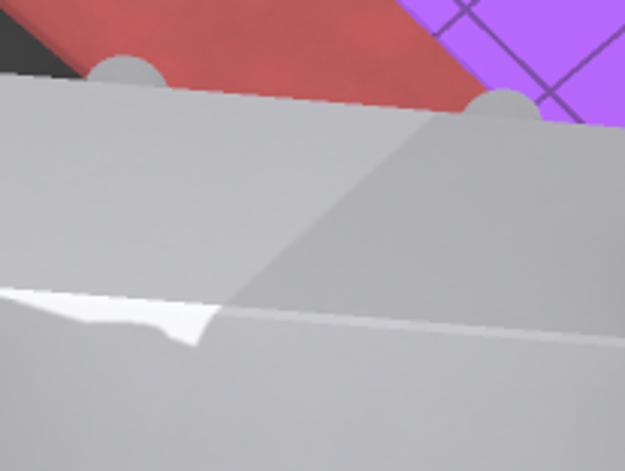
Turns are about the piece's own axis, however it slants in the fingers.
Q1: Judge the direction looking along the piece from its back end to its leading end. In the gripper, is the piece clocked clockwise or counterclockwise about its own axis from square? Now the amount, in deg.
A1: 6° clockwise
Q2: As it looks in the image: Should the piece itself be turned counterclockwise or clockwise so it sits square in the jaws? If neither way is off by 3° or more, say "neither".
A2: counterclockwise
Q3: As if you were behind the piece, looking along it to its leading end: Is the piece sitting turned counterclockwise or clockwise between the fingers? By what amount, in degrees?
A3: 6° clockwise
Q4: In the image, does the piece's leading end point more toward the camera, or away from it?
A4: away
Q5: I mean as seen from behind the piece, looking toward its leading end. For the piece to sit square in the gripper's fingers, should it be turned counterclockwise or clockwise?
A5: counterclockwise
